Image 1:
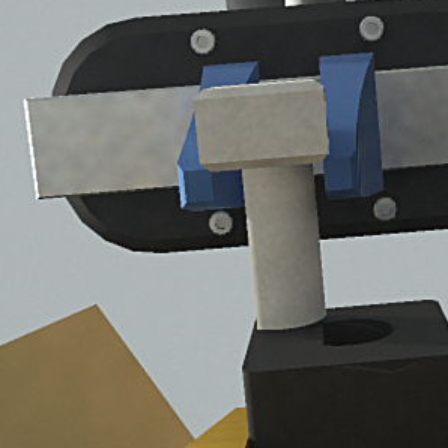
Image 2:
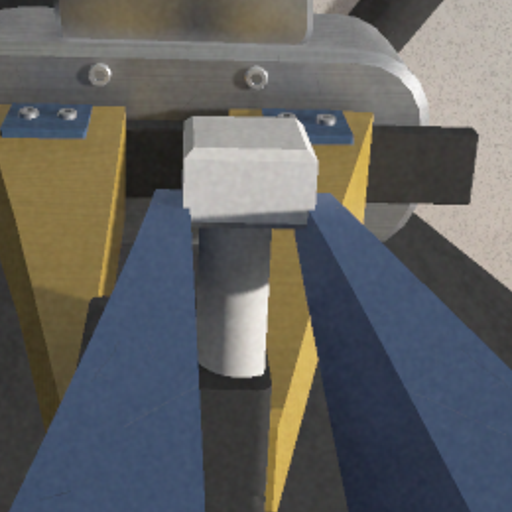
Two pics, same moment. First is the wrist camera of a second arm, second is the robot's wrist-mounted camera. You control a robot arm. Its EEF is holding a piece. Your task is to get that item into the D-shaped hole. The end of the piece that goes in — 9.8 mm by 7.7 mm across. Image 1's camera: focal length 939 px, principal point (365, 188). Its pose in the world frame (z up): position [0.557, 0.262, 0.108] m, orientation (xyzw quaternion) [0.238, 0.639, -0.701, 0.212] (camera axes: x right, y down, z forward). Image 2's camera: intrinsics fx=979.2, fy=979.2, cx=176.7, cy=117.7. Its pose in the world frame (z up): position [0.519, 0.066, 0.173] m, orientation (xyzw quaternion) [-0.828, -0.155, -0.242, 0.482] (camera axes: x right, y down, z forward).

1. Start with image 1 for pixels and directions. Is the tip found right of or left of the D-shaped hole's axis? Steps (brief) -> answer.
Tip at (284, 317), D-shaped hole at (349, 331)
Gap along the axis ≈ 0.9 mm
Pushed straight in, it lands at (284, 325)
Its miss has a component of 63.7 px left
Scale that way ≈ 8.85 px/mm
Offset = 63.7 / 8.85 = 7.2 mm
Answer: Left

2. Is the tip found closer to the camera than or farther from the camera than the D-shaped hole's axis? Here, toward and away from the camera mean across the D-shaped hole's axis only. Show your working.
Image 1: tip at (284, 317), D-shaped hole at (349, 331)
Image 2: tip at (237, 354), D-shaped hole at (173, 338)
Let g be the gap along the axis, d the offset away from image 1's camera, and s the offset to the right in image 1
s ≈ -7.2 mm
In image 1 it looks 2.3 mm out along the axis: 0.96 g + 0.28 d + 0.01 s = 2.3
In image 2 it looks -1.6 mm out along the axis: 0.88 g - 0.48 d - 0.02 s = -1.6
Solving: g = 0.9 mm, d = 5.3 mm
Answer: Farther
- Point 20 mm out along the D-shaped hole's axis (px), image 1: (334, 152)
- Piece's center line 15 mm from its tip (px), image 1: (271, 189)
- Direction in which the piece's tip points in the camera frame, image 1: [0.08, 0.99, 0.13]
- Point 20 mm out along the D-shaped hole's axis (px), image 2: (177, 183)
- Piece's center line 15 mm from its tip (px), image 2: (242, 234)
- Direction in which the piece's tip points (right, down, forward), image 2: [-0.02, 0.96, 0.28]
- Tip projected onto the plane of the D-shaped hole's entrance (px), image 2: (237, 361)
